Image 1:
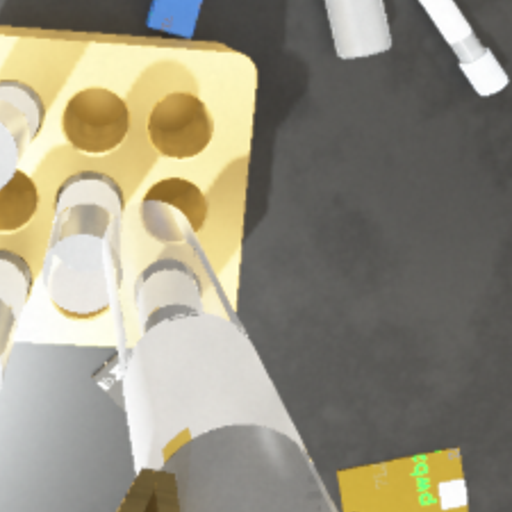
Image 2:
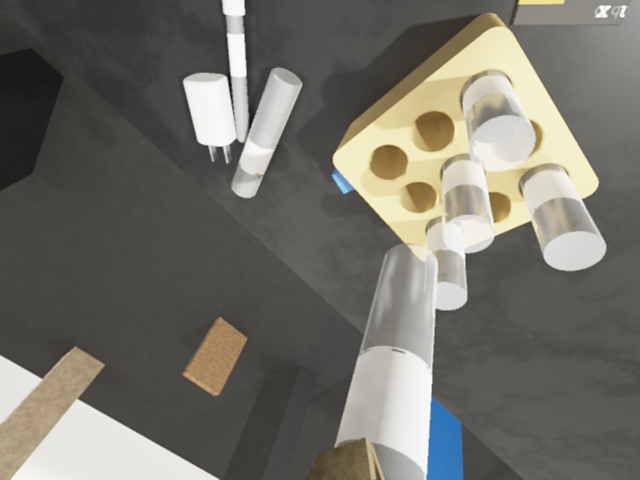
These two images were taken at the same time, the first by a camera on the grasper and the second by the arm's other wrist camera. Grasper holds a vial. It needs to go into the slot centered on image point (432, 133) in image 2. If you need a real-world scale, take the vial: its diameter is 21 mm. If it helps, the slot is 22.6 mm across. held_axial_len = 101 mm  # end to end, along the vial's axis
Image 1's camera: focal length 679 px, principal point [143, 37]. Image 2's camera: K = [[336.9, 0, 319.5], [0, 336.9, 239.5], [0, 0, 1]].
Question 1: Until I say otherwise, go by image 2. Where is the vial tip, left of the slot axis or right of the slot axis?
Left

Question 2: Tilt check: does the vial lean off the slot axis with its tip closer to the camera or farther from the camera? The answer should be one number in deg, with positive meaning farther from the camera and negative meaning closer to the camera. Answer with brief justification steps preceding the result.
If it were straight, the vial would be seen about 43° from end-on
It's seen about 38° from end-on
Its tail end leans 43 - 38 = 5° closer to the camera, so its tip points farther from the camera
Answer: 5

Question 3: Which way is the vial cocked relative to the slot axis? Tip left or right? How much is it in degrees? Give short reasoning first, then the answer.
Tip at [410, 263]
50 mm back along its center line: [393, 368]
If it were straight, that would be at [398, 377]
The difference has a component of 5.3 px left
At about 3.55 px/mm, that's 5.3 / 3.55 = 1.5 mm
Its tail end leans asin(1.5 / 50) = 2° that way, so its tip points right
Answer: 2° right

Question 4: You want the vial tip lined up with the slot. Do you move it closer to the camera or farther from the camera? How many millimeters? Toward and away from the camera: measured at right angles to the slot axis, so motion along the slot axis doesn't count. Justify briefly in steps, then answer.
Image 2: tip at [410, 263], slot at [432, 133]
Image 1: tip at [148, 243], slot at [174, 210]
Let g be the gap along the axis, d the offset away from image 2's camera, and s the offset to the right in image 2
s ≈ -4.7 mm
In image 2 it looks 49.8 mm out along the axis: 0.37 g + 0.93 d + 0.03 s = 49.8
In image 1 it looks 5.4 mm out along the axis: 0.33 g - 0.8 d + 0.5 s = 5.4
Solving: g = 78.2 mm, d = 22.6 mm
Answer: 22.6 mm closer
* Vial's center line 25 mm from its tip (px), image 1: [165, 297]
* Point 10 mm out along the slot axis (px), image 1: [177, 220]
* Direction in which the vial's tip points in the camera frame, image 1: [-0.12, -0.10, 0.99]
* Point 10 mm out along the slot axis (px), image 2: [431, 140]
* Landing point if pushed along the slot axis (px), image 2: [420, 171]
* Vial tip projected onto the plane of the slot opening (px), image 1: [135, 157]
